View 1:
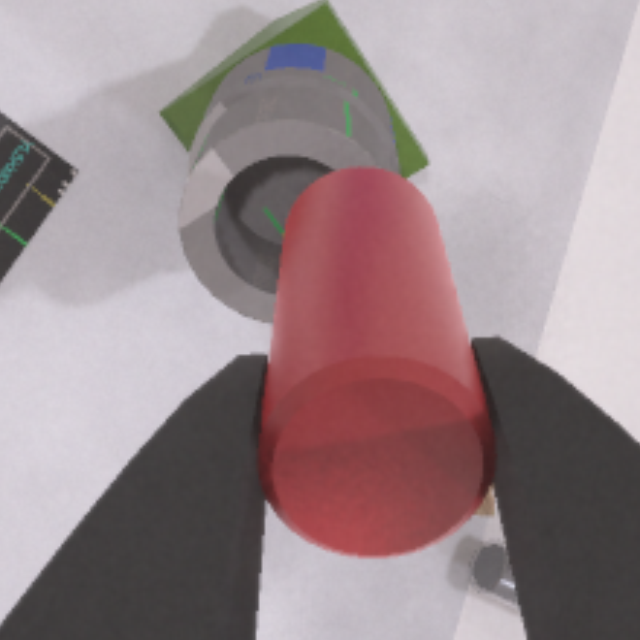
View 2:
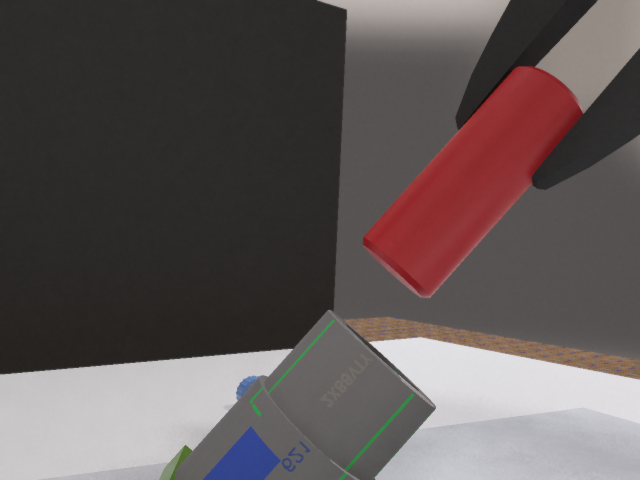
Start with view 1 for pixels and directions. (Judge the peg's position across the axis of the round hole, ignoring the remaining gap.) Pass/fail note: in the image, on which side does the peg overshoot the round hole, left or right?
Right

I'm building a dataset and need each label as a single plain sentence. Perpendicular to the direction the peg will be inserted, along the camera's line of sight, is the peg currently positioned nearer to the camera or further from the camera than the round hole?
It is positioned nearer to the camera.

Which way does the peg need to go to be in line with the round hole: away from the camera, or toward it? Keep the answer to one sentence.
It needs to go away from the camera.

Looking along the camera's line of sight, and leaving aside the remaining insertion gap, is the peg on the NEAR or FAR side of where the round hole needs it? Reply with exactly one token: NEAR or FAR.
NEAR
